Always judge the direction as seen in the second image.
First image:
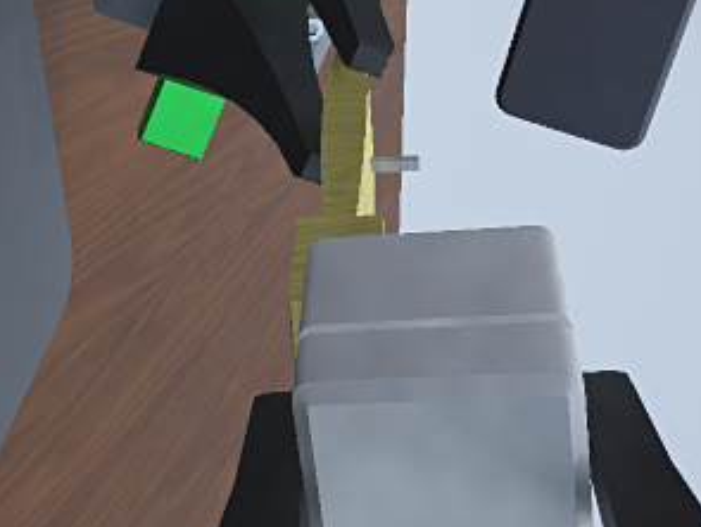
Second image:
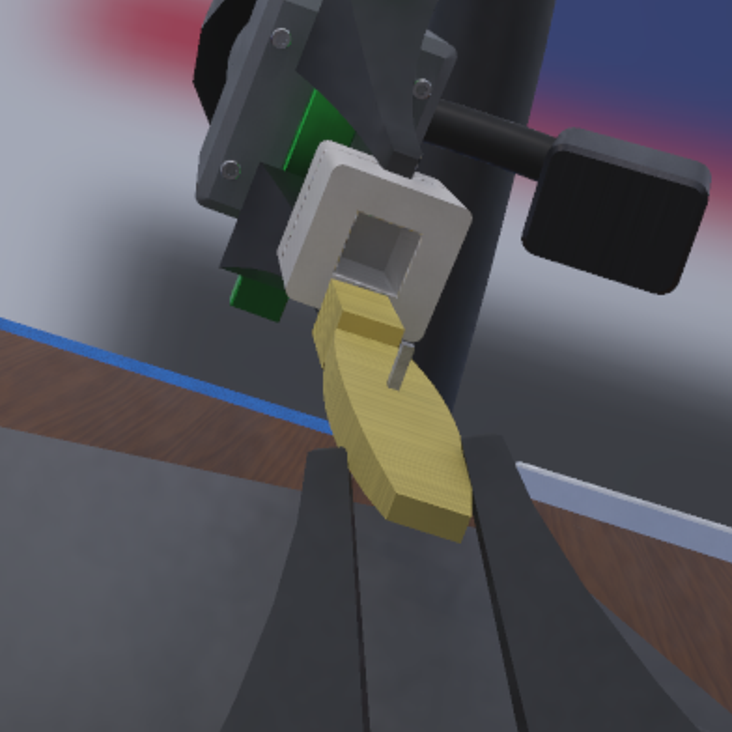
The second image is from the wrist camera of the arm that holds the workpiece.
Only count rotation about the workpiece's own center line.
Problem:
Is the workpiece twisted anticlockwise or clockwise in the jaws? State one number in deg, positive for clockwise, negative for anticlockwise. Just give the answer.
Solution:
26
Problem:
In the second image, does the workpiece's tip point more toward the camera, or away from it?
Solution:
Away
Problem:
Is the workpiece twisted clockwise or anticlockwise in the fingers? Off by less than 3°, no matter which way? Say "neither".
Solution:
Clockwise
